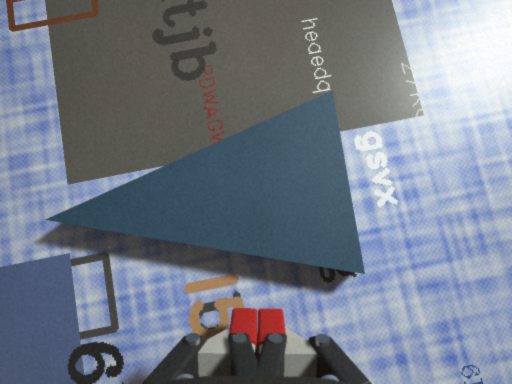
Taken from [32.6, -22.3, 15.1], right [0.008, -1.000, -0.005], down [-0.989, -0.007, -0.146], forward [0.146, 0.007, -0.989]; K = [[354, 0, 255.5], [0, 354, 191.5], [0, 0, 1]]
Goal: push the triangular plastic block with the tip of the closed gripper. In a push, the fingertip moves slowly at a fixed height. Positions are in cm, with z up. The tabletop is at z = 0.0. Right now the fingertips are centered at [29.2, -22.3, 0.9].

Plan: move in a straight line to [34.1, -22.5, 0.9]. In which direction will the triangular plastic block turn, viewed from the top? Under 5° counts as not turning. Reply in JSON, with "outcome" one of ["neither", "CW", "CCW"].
{"outcome": "CCW"}
